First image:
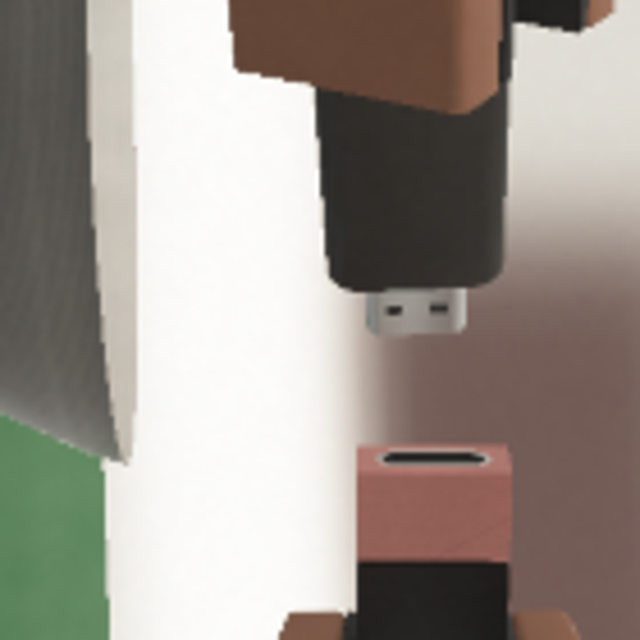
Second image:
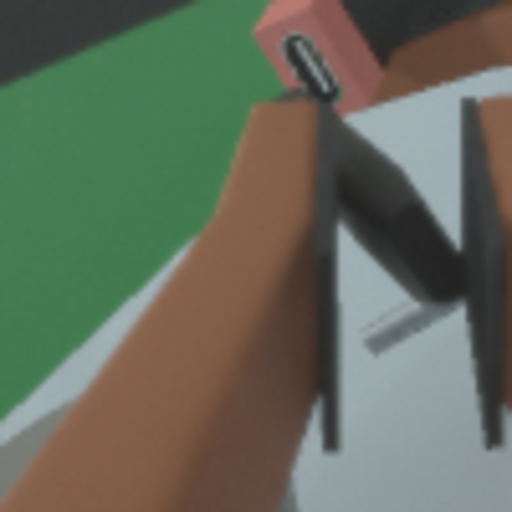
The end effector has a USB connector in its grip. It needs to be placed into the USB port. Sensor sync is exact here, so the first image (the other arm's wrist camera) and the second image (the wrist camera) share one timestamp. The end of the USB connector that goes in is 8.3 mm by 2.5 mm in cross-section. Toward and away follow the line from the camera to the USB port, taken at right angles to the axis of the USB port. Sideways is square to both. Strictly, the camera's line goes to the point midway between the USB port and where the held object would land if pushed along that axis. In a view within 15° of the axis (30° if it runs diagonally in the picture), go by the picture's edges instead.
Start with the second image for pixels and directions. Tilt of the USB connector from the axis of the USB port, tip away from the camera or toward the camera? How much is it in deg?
away, 26°

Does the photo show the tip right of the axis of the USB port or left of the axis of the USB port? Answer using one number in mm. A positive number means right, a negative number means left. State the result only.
1.7

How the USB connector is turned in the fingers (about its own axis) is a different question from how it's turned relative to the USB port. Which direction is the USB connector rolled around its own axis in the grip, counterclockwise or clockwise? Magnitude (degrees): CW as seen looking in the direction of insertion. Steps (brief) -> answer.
Across its tip, its midline runs from [288, 139] to [307, 125]
Square in the fingers, that would run from [286, 133] to [309, 131]
So it's rolled about 32° counterclockwise
Answer: counterclockwise, 32°

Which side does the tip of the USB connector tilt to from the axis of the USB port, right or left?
left
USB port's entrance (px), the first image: [433, 458]
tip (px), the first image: [416, 325]
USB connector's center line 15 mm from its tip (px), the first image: [413, 192]
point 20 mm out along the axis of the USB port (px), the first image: [436, 231]
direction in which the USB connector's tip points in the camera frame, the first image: [0.02, 0.60, 0.80]
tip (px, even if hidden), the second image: [297, 132]
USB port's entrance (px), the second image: [311, 69]
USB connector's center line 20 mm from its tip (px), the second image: [352, 183]
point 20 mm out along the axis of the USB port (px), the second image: [266, 159]
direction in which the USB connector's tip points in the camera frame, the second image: [-0.29, -0.14, 0.95]
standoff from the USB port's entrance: 12.1 mm
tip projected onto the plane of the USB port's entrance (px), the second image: [323, 79]
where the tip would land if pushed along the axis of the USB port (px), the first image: [414, 461]
